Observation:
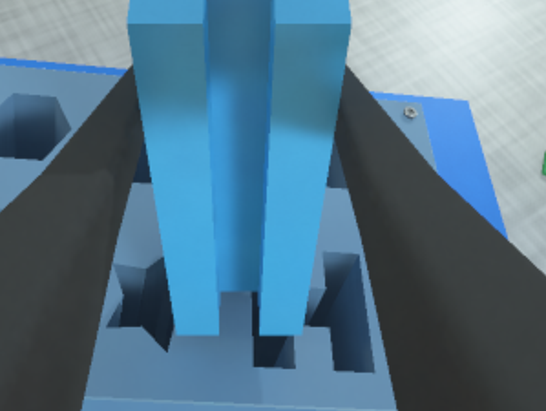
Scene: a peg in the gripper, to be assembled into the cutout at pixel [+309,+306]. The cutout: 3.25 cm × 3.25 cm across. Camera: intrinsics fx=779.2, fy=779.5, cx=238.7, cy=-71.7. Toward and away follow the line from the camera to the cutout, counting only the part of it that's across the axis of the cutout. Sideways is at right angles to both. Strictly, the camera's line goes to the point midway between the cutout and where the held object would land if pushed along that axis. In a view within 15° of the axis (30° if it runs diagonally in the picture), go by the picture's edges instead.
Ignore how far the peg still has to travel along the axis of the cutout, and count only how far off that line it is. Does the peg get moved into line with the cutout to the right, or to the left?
right

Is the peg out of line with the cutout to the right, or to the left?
left

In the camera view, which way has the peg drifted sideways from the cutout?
To the left

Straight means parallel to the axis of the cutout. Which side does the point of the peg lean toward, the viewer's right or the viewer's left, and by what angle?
The viewer's right, 7°

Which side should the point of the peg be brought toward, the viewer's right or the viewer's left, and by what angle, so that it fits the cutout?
The viewer's left, 7°

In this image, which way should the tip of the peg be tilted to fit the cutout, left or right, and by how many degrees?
Left, 7 degrees

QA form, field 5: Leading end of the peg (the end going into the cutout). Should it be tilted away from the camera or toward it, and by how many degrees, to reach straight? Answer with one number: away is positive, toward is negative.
-8°
